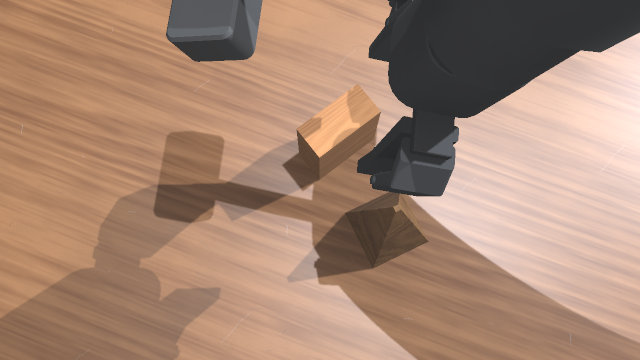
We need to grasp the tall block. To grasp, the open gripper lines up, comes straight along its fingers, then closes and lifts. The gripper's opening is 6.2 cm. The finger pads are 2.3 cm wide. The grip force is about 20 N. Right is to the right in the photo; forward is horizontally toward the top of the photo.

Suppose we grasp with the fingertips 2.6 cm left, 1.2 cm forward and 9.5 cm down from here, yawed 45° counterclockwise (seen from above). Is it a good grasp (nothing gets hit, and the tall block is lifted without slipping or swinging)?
Yes
